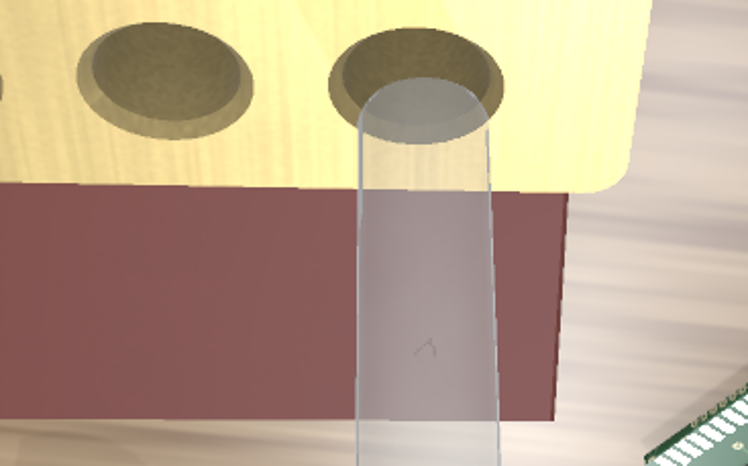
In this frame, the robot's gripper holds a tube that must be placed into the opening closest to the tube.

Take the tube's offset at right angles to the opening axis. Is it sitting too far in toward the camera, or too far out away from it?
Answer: Too far out away from it
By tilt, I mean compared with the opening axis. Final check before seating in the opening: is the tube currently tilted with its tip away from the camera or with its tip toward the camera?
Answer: It is tilted with its tip 5° toward the camera.
